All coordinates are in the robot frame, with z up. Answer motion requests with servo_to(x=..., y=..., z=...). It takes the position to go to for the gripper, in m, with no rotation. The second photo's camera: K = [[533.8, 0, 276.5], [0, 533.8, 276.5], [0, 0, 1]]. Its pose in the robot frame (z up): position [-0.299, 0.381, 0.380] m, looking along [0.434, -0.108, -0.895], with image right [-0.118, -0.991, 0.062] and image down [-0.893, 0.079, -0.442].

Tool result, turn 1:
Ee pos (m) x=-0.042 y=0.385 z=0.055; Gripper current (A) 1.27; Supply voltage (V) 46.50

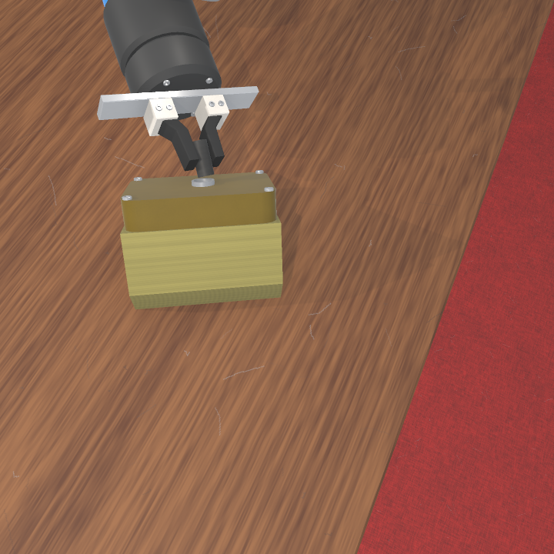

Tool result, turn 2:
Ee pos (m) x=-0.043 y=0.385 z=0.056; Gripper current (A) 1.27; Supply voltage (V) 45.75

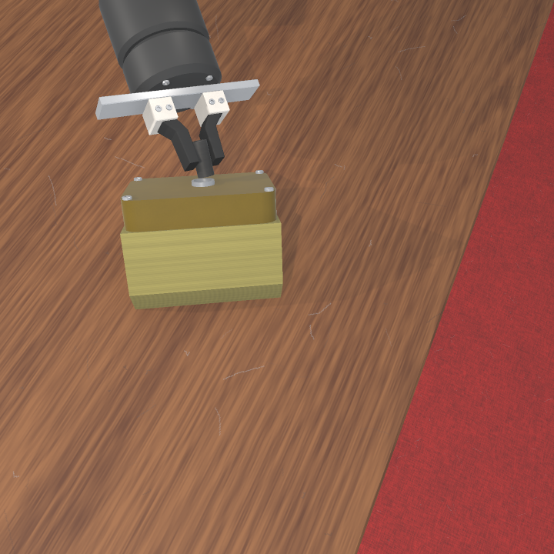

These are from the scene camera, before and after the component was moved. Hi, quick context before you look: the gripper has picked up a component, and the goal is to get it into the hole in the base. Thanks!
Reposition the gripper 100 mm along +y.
servo_to(x=-0.043, y=0.485, z=0.056)
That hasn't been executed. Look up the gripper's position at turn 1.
x=-0.042 y=0.385 z=0.055
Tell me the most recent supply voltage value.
45.75 V
